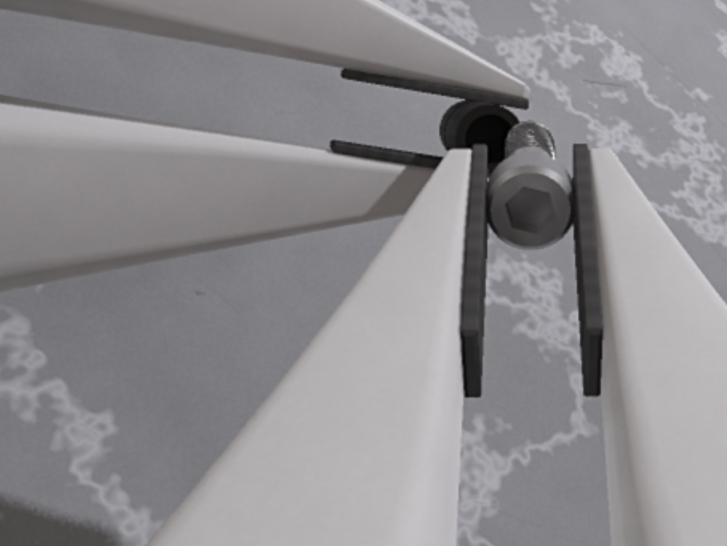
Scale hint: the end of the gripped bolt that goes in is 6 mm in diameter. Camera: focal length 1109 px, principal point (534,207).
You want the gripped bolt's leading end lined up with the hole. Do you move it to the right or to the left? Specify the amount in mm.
0.5 mm left
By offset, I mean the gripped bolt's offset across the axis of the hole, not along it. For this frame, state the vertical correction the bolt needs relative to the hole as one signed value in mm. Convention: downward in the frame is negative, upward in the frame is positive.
-1.3 mm
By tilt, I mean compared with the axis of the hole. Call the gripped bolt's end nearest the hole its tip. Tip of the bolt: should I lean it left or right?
Left.
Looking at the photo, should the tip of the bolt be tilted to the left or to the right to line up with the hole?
To the left.
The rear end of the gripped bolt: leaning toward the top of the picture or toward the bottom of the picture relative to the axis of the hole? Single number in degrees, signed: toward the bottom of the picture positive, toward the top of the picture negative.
13.3
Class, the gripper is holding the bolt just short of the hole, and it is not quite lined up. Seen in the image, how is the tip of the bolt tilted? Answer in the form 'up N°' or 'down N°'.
up 13.3°
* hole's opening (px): (490,139)
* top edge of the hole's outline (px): (489,114)
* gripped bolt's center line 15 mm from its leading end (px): (530,184)
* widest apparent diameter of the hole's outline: 50 px
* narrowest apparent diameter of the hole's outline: 49 px
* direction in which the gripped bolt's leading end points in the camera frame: [-0.01, -0.35, 0.94]
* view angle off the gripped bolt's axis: 17.2 degrees
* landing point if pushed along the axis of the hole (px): (493,130)
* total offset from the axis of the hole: 1.4 mm
